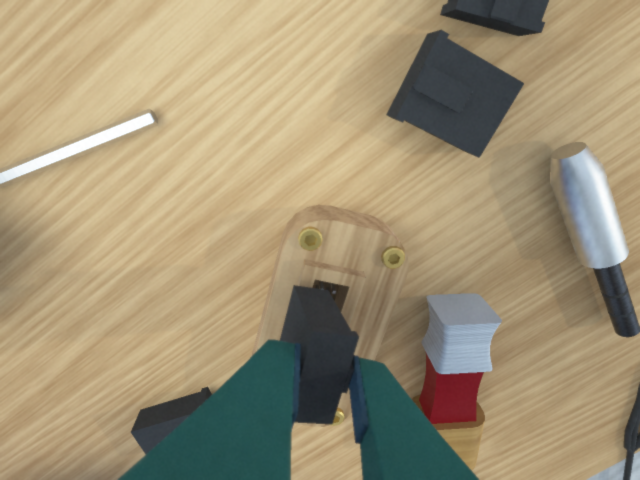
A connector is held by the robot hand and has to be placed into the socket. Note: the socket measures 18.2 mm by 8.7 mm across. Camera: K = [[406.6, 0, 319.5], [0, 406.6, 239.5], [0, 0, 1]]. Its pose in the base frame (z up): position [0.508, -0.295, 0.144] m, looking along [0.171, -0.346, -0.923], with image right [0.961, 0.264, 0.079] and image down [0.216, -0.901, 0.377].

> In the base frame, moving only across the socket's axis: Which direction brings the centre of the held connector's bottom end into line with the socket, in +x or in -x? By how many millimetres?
+x, 5.0 mm
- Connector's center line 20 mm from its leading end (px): (320, 371)
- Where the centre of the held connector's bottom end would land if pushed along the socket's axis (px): (301, 314)
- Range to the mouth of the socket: 10.2 cm
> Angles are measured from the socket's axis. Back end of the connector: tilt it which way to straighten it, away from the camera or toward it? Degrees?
Away from the camera, 3.7°
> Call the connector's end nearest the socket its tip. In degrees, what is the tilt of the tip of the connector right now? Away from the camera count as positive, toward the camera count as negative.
+3.7°
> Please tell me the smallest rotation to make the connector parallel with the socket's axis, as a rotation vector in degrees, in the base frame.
[6, -7, 0]
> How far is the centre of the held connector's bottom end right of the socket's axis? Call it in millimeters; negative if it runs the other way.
-5.1
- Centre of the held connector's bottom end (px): (301, 321)
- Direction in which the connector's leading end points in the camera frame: [-0.22, -0.30, 0.93]
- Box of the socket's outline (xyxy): [296, 279, 349, 347]
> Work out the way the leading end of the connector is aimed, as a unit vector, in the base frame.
[-0.11, -0.11, -0.99]
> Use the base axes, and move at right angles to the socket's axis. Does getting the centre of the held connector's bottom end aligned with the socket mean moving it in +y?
Yes
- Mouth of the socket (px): (322, 315)
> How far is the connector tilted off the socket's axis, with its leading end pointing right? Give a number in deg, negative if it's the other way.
-8.3
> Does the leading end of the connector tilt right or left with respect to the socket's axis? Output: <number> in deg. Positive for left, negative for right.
8.3
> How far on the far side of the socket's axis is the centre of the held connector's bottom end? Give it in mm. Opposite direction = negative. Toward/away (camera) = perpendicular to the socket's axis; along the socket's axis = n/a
-0.7
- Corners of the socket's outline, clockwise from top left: (314, 279), (349, 286), (329, 347), (296, 342)
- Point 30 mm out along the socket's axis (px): (336, 407)
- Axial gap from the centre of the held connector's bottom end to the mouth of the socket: 2.9 mm
